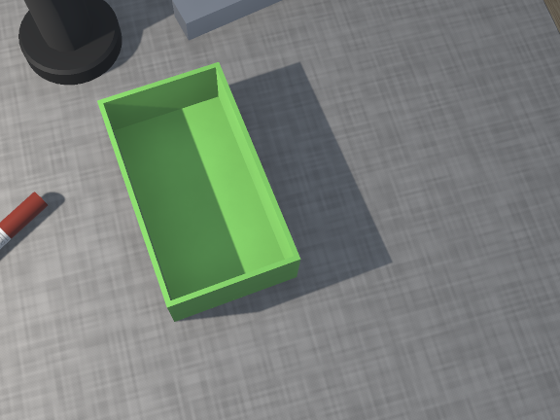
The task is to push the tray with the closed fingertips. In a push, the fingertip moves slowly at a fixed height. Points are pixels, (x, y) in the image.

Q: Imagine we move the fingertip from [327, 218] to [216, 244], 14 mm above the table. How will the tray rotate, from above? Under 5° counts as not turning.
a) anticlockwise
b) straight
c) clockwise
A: c
